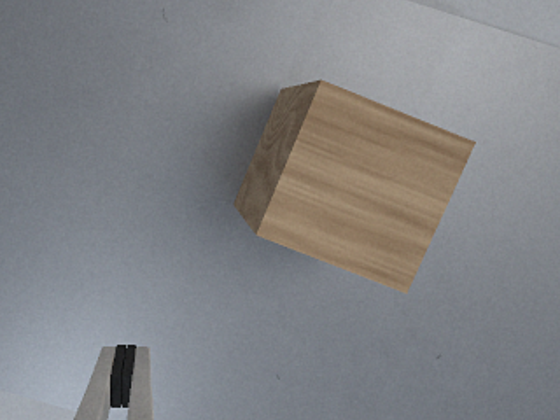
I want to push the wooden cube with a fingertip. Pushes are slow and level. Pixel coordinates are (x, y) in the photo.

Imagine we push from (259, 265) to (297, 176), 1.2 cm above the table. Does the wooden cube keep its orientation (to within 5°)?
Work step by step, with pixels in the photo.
In the photo, it goes mostly up.
The center of mass is at (335, 178). Projected to the push's height, it's at (321, 172).
The push's line passes left of the center of mass.
Pushing up, left of the center of mass, turns it clockwise.
Answer: No
